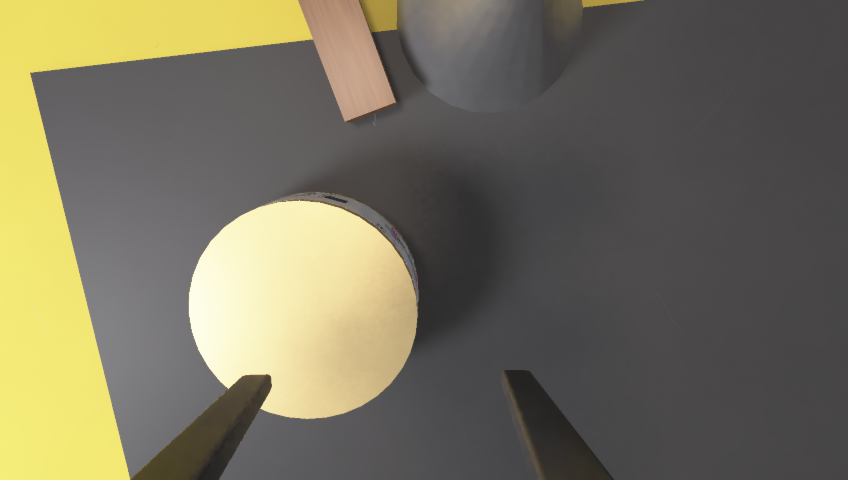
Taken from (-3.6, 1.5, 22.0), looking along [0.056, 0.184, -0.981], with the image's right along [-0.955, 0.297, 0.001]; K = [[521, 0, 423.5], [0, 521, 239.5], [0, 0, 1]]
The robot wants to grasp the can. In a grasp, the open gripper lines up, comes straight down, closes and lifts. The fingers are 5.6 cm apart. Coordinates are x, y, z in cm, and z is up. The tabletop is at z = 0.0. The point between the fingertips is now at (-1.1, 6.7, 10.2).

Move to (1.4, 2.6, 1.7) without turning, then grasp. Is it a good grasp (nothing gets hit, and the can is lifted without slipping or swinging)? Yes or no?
No
